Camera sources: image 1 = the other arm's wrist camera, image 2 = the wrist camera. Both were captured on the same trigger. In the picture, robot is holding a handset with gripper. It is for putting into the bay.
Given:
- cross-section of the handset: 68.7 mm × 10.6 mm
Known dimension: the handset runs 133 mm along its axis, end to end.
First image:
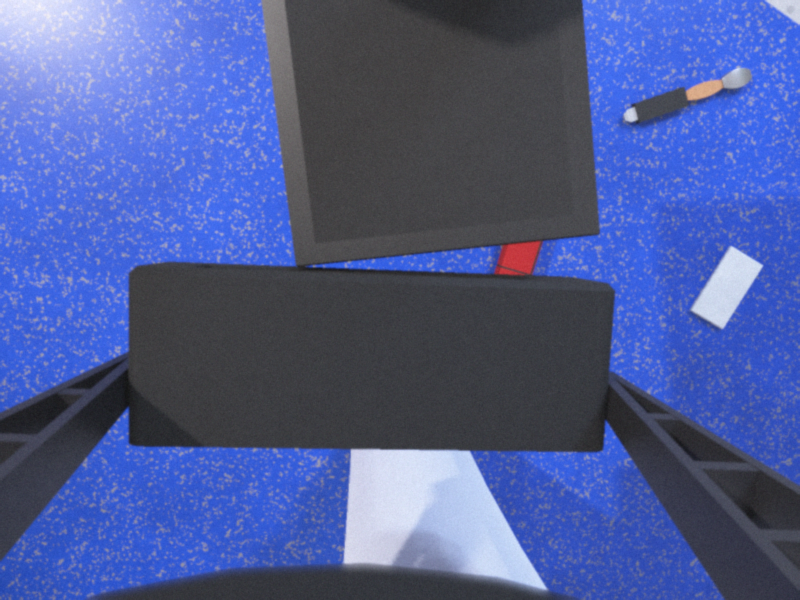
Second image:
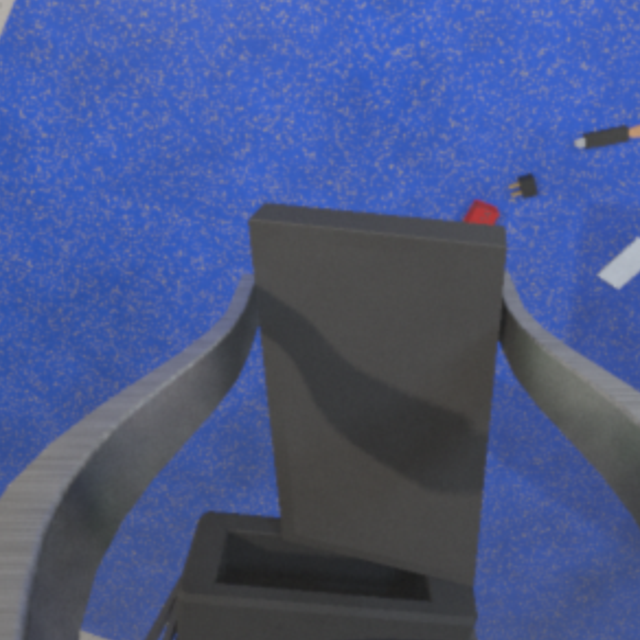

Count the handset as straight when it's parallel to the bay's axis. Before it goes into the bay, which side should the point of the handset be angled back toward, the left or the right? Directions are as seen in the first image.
It should be angled back toward the left.

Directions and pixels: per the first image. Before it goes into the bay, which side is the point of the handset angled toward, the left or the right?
It's angled toward the right.

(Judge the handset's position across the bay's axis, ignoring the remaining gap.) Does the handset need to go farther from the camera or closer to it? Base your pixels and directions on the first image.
Closer to the camera, by 5.7 mm.

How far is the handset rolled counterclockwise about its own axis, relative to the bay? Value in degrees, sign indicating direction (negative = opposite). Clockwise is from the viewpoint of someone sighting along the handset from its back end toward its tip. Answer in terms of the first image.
-12

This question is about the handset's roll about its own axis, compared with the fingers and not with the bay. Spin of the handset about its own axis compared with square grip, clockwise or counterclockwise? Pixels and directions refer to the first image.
Clockwise

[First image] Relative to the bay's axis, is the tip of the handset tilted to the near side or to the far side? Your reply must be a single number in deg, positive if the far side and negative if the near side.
1

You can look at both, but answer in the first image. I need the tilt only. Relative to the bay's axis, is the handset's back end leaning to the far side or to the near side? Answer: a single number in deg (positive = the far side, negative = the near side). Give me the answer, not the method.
-1
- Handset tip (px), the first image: [444, 250]
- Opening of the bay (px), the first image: [368, 271]
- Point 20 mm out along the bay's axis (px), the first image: [371, 181]
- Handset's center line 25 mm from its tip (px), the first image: [432, 141]
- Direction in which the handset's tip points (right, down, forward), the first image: [0.11, 0.99, 0.11]
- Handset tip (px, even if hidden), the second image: [377, 546]
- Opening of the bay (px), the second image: [326, 564]
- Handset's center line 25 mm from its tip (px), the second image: [377, 498]
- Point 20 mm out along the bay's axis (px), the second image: [333, 527]
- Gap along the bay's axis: 5.4 mm
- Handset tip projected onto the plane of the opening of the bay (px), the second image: [375, 555]
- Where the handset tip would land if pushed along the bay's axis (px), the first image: [442, 273]

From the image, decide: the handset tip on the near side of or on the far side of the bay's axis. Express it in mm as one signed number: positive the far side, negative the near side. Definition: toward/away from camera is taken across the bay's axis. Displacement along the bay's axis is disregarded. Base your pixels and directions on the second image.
7.2

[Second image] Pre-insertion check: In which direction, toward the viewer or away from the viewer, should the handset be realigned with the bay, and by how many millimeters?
Toward the viewer, 7.2 mm
